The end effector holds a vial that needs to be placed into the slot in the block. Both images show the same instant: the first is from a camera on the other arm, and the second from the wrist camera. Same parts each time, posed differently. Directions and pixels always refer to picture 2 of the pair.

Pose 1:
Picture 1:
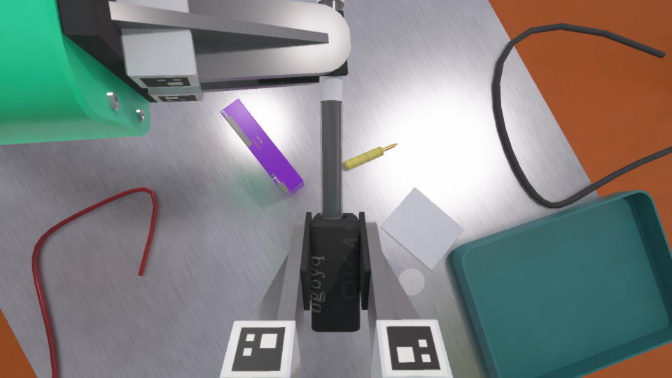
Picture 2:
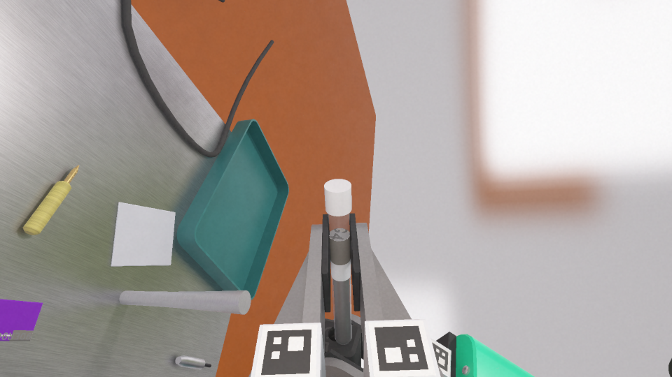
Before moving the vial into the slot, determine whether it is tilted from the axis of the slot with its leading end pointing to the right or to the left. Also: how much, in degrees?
0°
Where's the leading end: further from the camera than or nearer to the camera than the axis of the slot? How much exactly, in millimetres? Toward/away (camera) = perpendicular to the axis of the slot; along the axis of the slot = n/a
Nearer, 2.9 mm
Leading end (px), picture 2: (343, 338)
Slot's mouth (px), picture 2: (336, 333)

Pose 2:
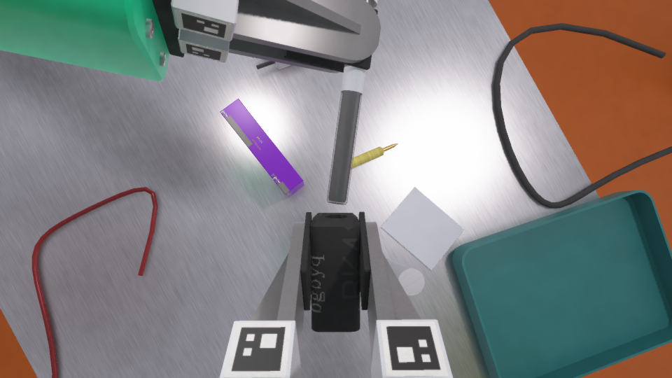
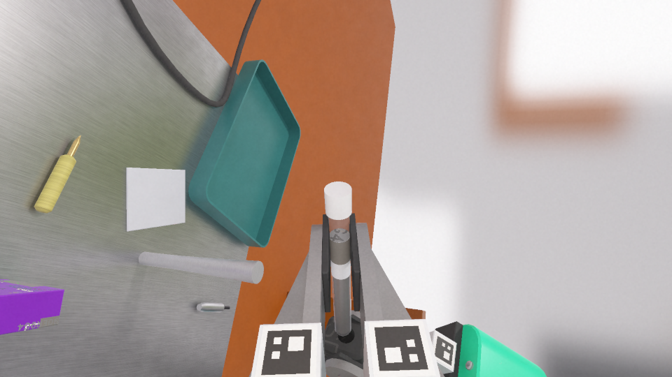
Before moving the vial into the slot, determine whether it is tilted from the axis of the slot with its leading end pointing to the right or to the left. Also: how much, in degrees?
Left, 1°
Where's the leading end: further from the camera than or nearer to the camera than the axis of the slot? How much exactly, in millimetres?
Further, 0.7 mm
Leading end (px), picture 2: (343, 329)
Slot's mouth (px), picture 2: (346, 334)

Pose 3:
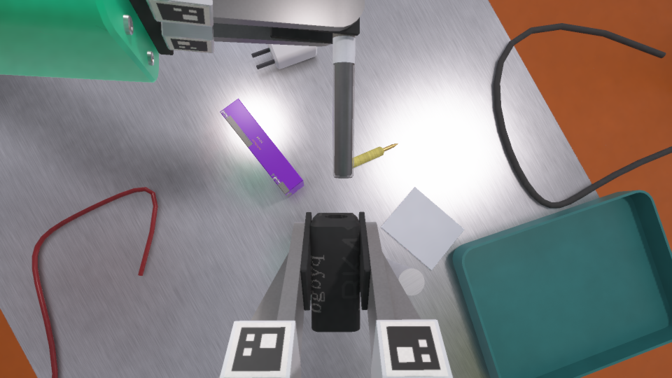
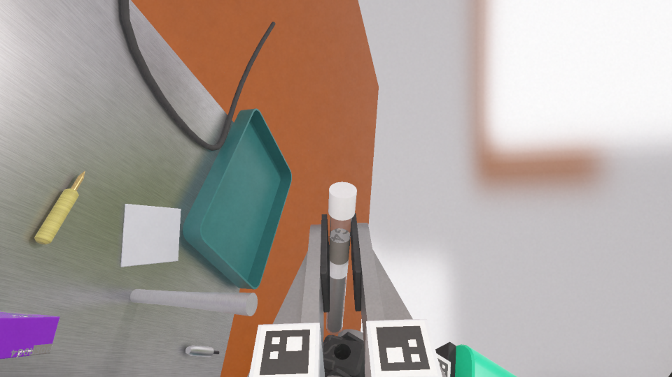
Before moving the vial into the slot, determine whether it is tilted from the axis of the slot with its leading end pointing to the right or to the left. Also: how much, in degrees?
Left, 4°
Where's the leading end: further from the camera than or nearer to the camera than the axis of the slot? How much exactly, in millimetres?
Further, 4.4 mm
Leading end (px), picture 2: (334, 327)
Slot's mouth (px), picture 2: (342, 351)
